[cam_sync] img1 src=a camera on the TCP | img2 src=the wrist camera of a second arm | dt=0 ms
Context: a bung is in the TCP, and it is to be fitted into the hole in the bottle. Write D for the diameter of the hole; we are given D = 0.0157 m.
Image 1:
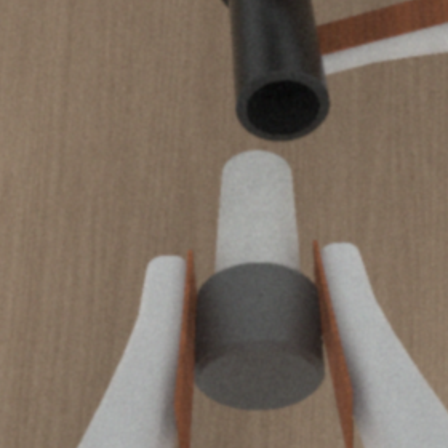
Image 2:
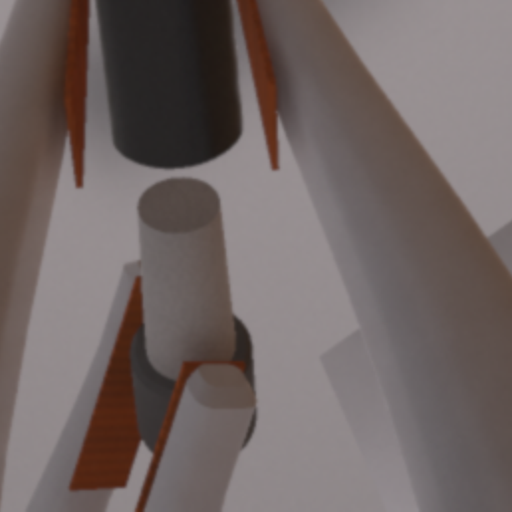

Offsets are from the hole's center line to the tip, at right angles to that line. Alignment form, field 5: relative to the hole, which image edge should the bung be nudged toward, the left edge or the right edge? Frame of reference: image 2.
Right edge

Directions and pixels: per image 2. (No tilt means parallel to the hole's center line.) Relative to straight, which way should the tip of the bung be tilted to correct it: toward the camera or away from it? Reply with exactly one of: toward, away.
away

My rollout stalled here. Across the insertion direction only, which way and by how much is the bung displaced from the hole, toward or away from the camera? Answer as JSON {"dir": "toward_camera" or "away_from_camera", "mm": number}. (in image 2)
{"dir": "away_from_camera", "mm": 6.7}

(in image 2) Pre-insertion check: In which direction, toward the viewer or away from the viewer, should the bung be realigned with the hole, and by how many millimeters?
Toward the viewer, 6.7 mm

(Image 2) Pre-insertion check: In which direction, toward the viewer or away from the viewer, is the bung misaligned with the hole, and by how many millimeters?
Away from the viewer, 6.7 mm
